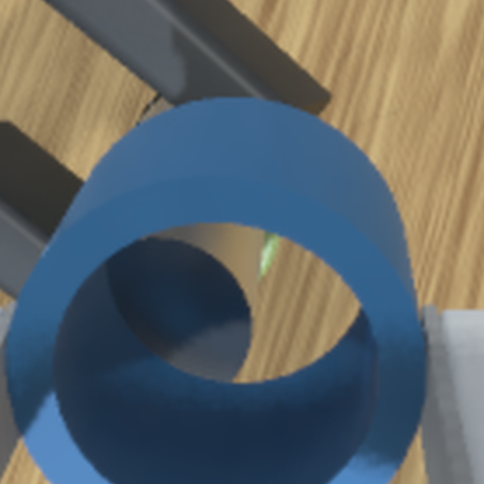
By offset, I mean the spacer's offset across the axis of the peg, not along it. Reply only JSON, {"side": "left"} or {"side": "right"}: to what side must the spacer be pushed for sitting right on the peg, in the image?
{"side": "left"}
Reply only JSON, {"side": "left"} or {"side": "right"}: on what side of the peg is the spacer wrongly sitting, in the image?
{"side": "right"}
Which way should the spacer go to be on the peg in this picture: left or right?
left
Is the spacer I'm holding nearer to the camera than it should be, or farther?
It's nearer than it should be.
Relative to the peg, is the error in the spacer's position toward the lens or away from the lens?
Toward the lens
